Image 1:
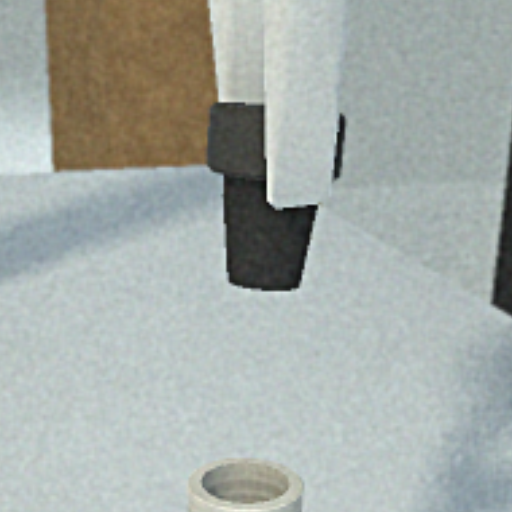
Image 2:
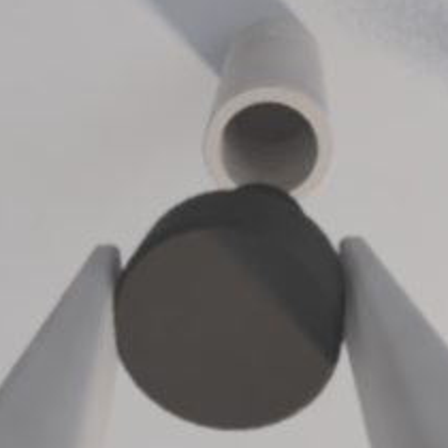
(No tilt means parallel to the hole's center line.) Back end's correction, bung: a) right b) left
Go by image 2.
a

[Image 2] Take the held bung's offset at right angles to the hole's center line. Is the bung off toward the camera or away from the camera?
toward the camera

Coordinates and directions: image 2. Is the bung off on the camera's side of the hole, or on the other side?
the camera's side

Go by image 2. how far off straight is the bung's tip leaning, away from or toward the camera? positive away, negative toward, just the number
+4.1°
